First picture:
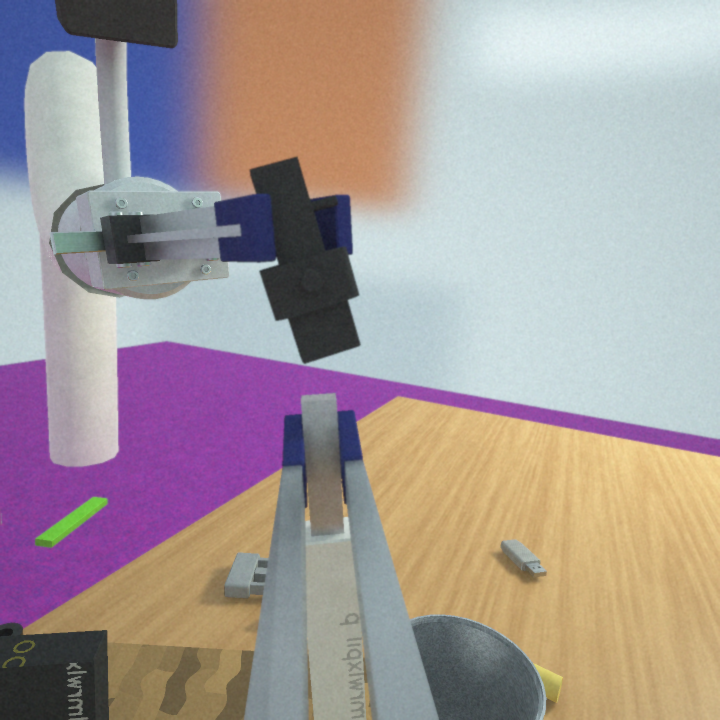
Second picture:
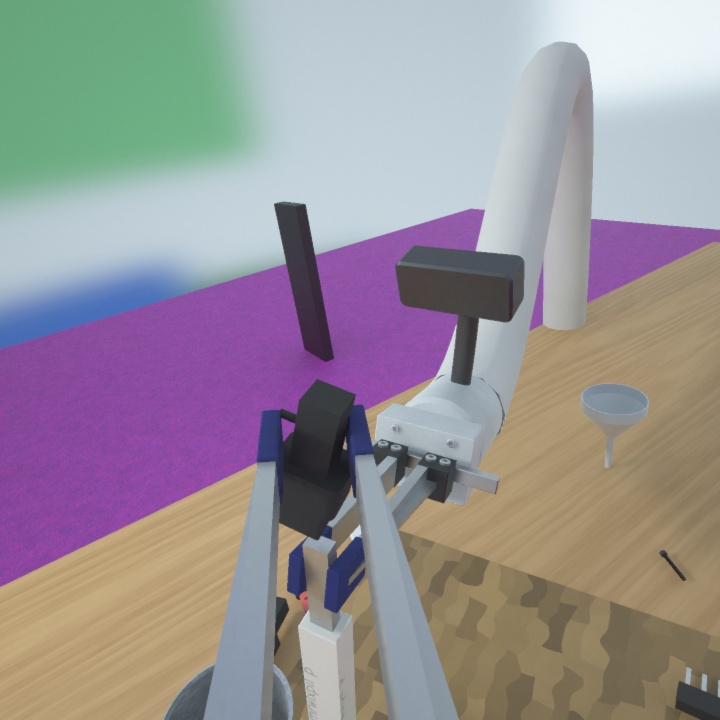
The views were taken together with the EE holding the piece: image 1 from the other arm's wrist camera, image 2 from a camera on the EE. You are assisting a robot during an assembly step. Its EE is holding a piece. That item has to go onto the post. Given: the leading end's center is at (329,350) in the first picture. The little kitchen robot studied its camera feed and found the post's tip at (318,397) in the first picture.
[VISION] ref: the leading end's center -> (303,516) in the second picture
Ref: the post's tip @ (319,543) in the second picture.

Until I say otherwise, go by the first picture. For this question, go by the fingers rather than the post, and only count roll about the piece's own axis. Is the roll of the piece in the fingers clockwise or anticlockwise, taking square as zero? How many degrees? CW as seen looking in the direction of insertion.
clockwise, 28°
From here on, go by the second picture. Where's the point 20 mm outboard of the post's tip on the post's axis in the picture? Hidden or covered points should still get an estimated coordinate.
(316,502)
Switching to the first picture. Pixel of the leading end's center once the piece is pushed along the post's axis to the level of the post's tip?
(332,394)
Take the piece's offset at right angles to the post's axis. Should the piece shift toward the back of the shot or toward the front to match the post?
Toward the front
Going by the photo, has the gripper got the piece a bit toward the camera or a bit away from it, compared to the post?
A bit away from the camera, 2 mm.
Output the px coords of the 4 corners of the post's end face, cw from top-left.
(301,395), (335,393), (336,399), (301,401)
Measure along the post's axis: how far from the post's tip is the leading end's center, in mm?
14 mm
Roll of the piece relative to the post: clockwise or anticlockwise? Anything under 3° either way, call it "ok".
anticlockwise
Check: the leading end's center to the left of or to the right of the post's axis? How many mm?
right, 4 mm
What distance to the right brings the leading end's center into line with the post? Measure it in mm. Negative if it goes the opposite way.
-4
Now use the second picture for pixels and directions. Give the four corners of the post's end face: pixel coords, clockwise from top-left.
(311,532), (336,541), (327,554), (302,544)
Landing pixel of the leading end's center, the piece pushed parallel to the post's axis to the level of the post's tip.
(306,543)
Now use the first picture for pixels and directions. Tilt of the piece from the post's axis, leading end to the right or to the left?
right
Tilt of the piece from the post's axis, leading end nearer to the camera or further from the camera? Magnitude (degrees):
further, 1°
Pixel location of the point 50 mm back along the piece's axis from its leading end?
(278,183)
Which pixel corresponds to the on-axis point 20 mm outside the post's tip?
(314,332)
